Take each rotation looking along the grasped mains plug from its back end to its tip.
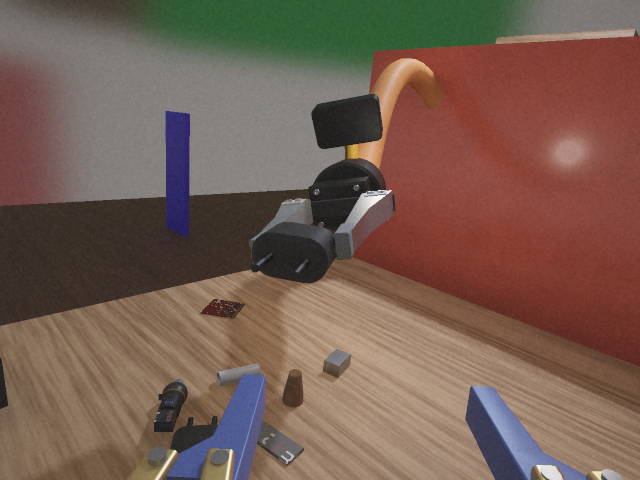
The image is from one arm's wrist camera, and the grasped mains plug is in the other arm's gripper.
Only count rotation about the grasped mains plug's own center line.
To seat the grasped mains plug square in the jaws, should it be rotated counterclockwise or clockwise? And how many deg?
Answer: 14 degrees clockwise
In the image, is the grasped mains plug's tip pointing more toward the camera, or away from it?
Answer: toward
